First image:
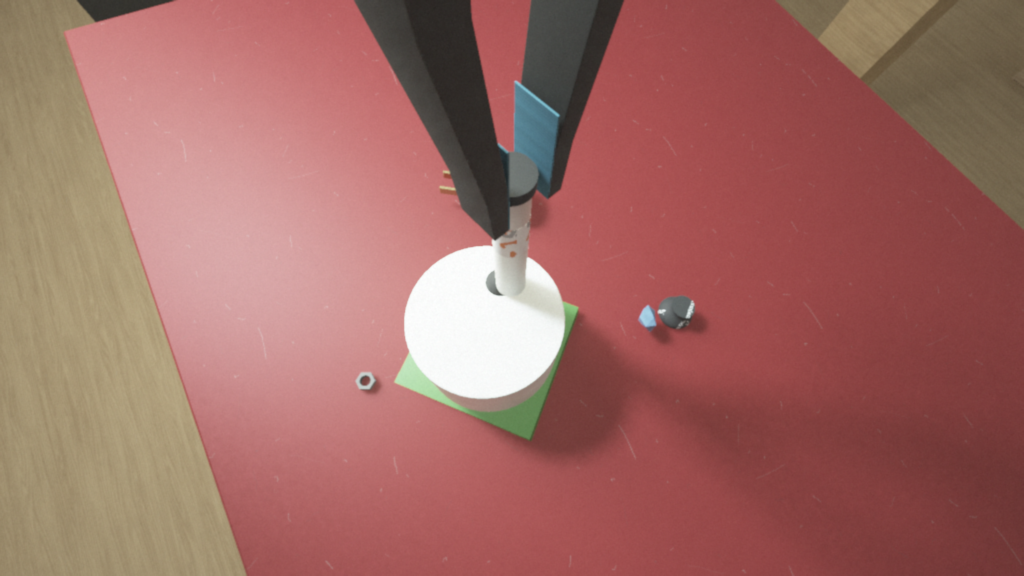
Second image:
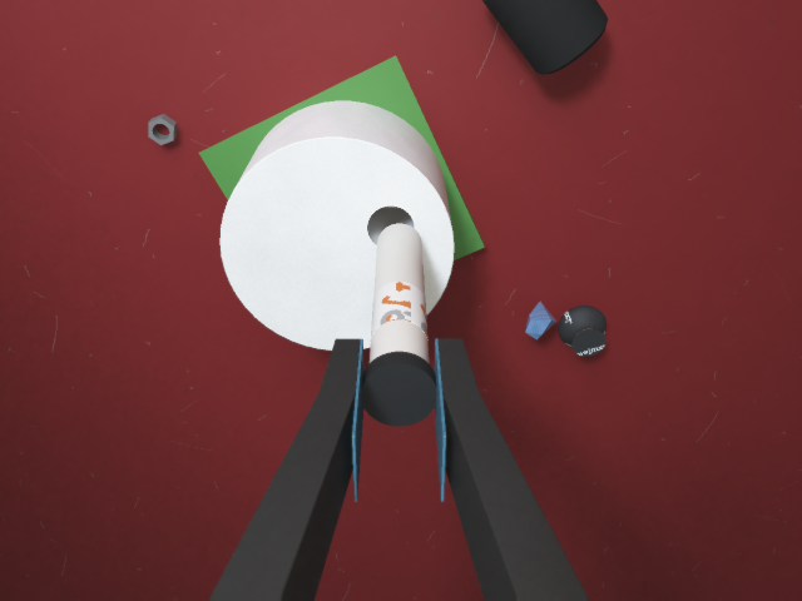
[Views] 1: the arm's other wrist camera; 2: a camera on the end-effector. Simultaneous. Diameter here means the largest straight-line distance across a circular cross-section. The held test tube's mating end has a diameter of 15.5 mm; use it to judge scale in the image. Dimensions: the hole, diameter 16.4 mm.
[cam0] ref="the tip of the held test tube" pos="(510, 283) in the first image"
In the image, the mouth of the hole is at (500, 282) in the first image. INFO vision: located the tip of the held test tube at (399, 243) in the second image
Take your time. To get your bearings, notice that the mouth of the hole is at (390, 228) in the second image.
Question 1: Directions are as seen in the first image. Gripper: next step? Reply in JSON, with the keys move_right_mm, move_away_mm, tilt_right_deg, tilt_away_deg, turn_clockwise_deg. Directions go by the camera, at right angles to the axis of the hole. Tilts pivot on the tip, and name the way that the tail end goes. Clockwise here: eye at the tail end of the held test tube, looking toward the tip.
{"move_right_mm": -5.5, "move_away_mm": 1.8, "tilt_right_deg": 0, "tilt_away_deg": 0, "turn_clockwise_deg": 0}
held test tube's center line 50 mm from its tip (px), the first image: (510, 236)
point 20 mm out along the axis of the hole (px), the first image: (499, 265)
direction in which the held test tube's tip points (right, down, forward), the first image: [0.00, 0.39, 0.92]
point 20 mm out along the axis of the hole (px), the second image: (390, 252)
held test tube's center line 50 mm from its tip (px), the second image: (399, 312)
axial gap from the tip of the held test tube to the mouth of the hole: 1.6 mm
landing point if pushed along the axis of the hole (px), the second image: (399, 241)
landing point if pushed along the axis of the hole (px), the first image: (510, 284)
